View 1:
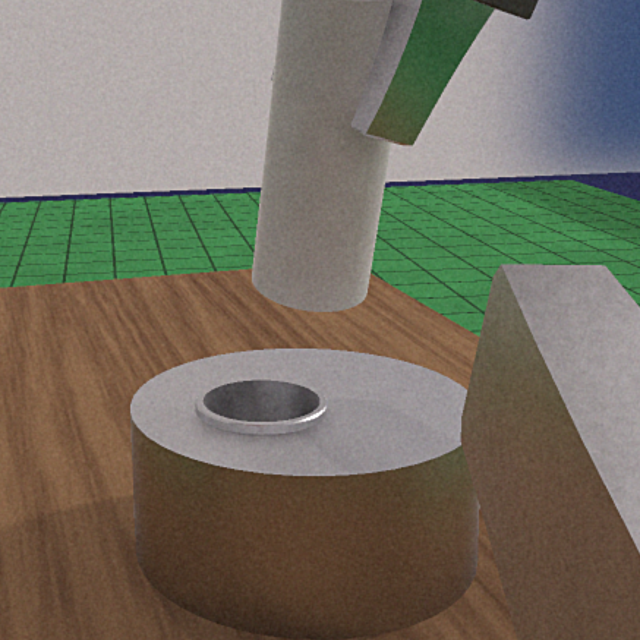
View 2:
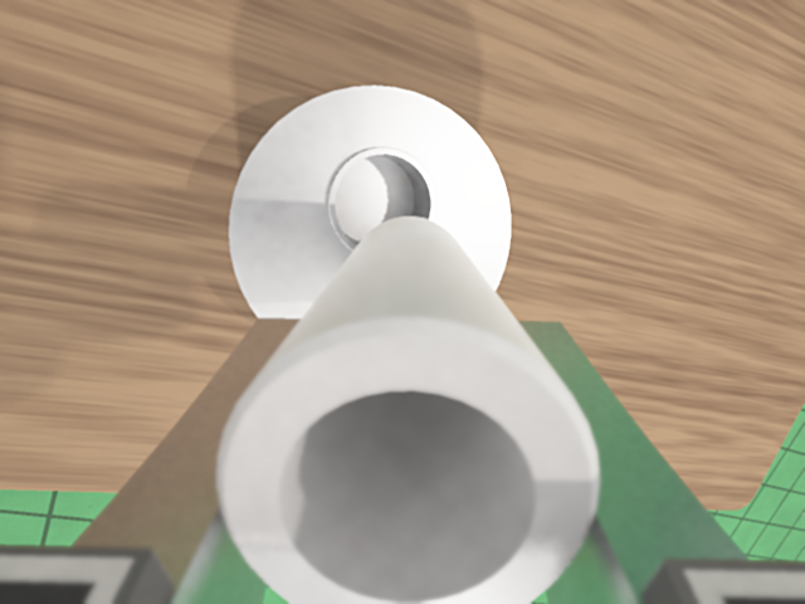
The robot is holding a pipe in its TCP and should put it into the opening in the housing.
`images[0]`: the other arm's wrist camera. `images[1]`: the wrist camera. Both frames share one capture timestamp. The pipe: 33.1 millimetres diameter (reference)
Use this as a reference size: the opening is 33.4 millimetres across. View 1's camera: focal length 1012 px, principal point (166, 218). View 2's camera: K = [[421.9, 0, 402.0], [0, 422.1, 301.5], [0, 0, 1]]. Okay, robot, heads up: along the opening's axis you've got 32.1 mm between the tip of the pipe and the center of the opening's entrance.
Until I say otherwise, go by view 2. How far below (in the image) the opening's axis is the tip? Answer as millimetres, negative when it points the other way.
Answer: 16.5
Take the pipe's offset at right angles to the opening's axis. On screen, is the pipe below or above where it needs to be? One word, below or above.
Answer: below
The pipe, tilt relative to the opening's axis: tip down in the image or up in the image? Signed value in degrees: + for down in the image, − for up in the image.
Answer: 1.3
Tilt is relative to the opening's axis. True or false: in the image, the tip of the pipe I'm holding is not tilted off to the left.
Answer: True
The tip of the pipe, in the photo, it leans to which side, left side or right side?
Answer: right
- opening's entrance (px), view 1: (261, 399)
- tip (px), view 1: (309, 283)
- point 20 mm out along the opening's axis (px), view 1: (260, 332)
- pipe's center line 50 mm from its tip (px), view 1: (331, 117)
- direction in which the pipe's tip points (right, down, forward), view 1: [-0.06, 0.91, 0.41]
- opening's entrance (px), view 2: (384, 205)
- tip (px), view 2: (409, 276)
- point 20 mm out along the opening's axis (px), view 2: (398, 211)
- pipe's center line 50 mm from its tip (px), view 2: (408, 344)
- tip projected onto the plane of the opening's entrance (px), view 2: (385, 254)
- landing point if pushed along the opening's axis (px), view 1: (309, 389)
